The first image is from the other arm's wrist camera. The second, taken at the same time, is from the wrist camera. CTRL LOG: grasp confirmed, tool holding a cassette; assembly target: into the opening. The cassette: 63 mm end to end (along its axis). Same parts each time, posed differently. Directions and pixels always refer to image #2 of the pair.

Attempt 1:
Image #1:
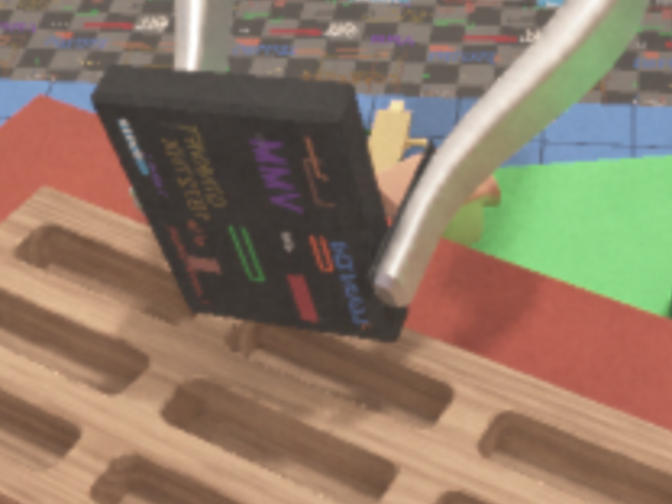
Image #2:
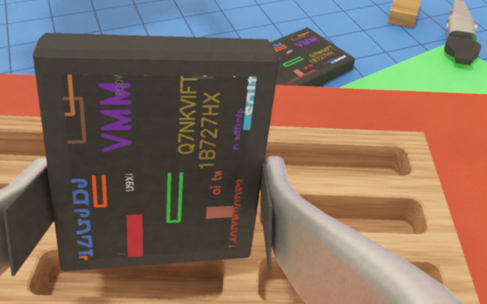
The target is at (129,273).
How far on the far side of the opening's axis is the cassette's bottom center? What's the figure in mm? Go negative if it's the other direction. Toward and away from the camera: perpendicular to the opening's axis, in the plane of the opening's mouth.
-4

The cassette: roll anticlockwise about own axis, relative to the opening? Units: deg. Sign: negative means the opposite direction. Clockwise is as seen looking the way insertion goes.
11

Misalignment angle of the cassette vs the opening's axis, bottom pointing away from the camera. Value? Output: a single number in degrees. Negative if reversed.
-7

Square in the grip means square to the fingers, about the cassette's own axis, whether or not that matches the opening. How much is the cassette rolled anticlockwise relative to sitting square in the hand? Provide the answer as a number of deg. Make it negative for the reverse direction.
8

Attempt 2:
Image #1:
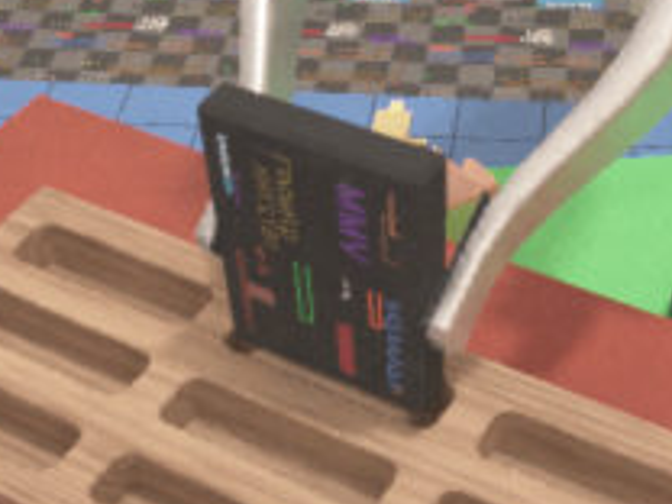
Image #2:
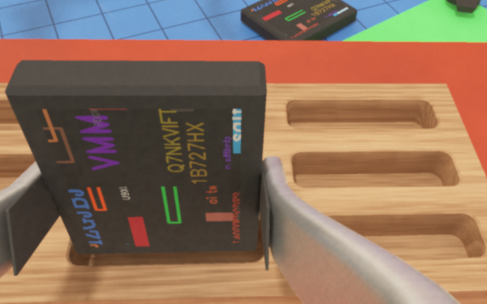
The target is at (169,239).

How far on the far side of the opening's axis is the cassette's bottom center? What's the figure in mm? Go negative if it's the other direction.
0

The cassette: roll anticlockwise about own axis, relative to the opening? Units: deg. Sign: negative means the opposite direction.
0

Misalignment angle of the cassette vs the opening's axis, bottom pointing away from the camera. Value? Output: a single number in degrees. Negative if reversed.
0

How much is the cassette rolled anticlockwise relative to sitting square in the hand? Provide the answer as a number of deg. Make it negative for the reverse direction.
0

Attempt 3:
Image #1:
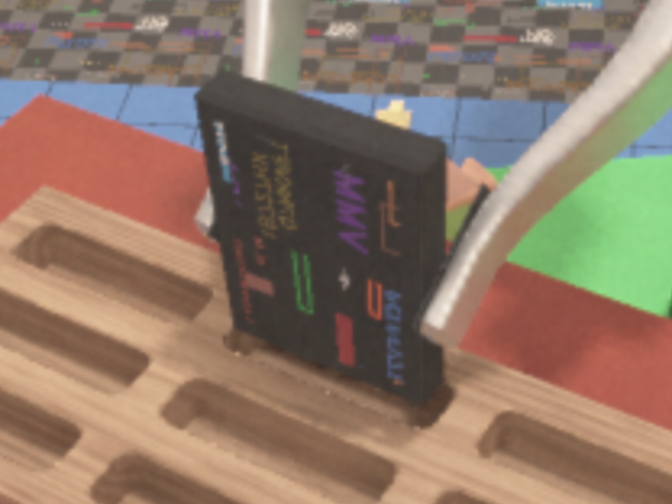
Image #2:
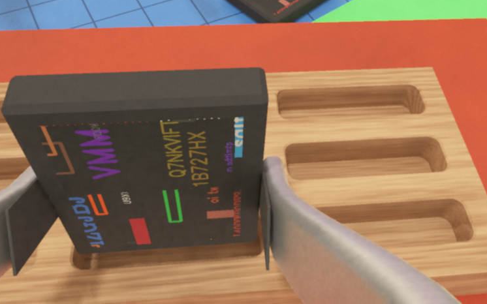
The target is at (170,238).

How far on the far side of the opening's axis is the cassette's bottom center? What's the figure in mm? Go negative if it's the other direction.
0

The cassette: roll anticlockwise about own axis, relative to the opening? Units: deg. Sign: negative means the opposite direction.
0

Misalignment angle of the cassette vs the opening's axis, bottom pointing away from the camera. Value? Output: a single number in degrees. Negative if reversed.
0

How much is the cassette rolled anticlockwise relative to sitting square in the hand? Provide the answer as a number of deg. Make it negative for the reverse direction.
3
